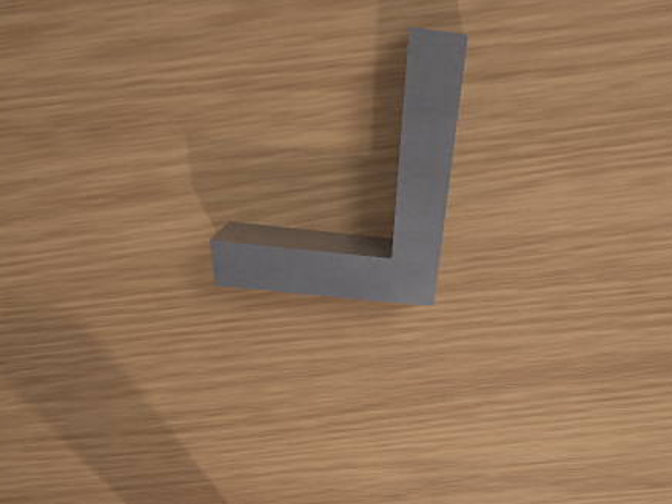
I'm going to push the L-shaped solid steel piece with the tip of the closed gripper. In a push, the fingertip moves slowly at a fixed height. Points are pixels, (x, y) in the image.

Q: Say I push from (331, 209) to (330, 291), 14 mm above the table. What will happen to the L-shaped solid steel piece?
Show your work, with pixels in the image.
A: In the image, it goes mostly down.
The center of mass is at (372, 214).
The push's line passes left of the center of mass.
Pushing down, left of the center of mass, turns it counterclockwise.
Answer: It slides, and turns counterclockwise by about 10° (seen from above).
